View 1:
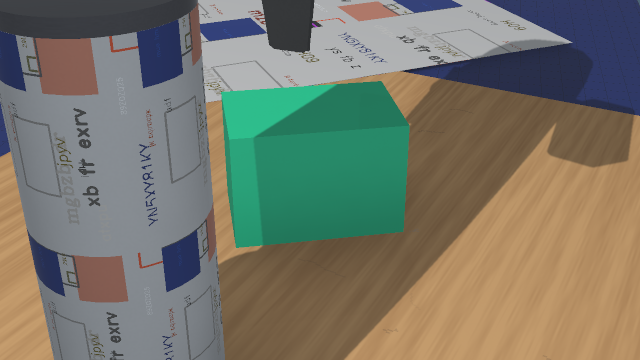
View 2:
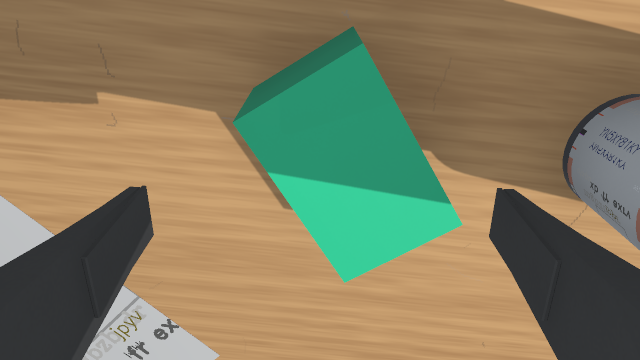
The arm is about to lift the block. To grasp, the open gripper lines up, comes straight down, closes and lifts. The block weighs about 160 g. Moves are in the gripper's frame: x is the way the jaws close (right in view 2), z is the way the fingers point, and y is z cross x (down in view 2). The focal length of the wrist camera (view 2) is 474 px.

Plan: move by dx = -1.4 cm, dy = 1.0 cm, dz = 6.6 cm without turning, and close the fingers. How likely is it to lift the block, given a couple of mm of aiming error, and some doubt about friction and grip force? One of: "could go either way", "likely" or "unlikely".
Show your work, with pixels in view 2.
Open fingertips: (175, 156) and (398, 157)
Their height above the table: 2.3 cm
Way in: a finger hits the block at (409, 204).
Answer: unlikely

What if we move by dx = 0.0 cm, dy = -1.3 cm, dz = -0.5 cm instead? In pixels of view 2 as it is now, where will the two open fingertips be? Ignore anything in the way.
(135, 171) and (508, 173)

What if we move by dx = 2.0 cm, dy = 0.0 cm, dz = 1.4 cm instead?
(237, 188) and (546, 190)

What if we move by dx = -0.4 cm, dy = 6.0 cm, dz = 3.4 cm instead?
(191, 311) and (426, 313)

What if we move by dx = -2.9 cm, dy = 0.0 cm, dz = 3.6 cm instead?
(98, 159) and (367, 161)
